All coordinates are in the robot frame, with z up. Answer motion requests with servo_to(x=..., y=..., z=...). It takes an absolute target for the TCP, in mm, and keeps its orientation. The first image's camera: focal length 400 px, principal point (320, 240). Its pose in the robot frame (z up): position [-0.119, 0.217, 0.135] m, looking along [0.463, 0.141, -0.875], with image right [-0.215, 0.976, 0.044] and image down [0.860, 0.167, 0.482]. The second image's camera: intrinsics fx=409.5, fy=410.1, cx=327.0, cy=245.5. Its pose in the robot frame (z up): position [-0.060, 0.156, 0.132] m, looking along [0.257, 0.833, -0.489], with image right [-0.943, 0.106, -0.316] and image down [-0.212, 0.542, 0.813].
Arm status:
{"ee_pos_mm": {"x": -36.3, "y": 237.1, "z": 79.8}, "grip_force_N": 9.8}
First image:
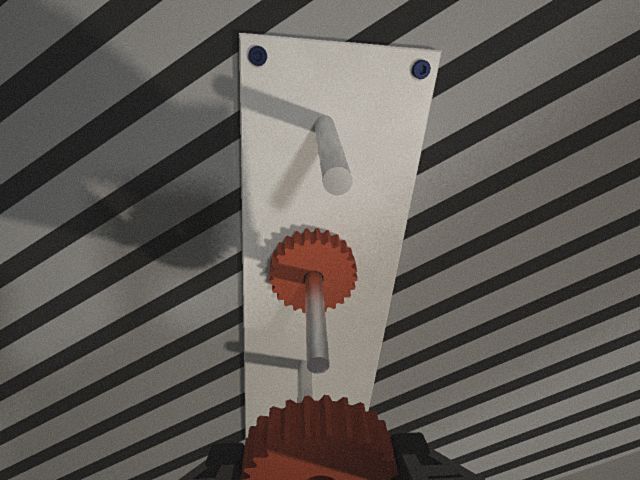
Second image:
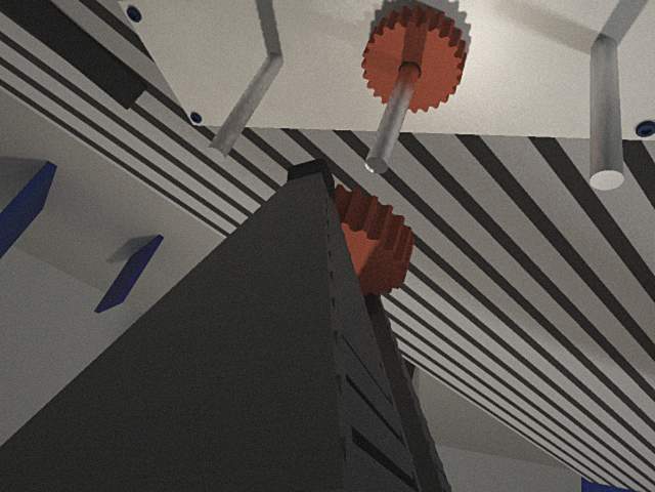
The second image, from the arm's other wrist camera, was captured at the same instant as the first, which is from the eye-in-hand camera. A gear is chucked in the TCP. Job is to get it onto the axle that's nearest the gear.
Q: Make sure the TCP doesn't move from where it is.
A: servo_to(x=-36.3, y=237.1, z=79.8)

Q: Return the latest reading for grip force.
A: 9.8 N

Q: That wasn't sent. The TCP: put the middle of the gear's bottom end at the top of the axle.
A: servo_to(x=-37.4, y=237.8, z=57.3)
